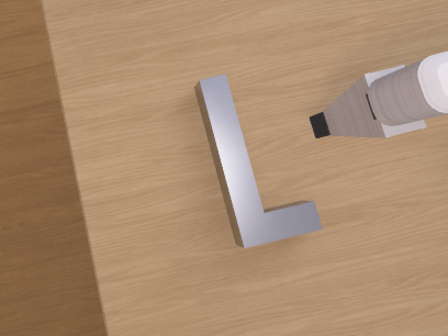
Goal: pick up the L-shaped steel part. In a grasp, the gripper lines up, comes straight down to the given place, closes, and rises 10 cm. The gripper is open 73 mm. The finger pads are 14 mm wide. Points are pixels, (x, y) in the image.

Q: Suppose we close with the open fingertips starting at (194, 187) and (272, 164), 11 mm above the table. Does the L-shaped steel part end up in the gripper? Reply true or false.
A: true
